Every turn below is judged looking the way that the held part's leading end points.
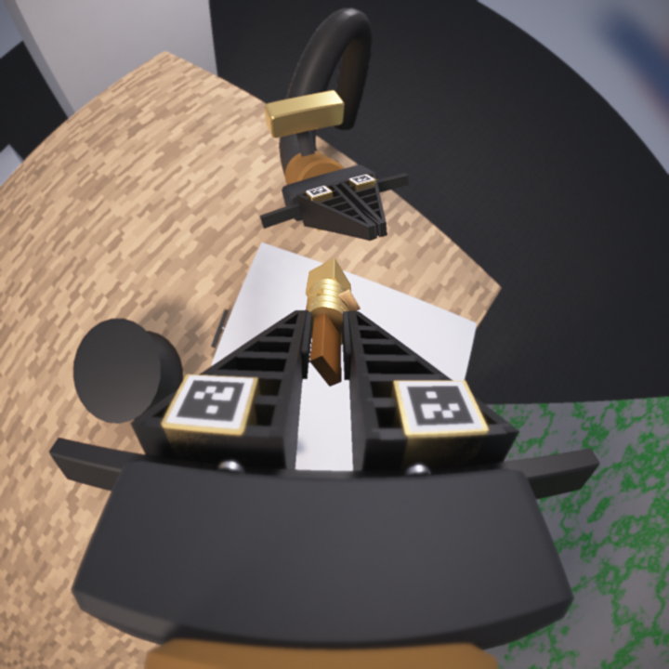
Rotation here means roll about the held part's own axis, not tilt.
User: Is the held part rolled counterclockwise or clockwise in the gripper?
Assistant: counterclockwise
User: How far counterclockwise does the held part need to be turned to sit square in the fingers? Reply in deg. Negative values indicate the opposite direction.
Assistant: -32
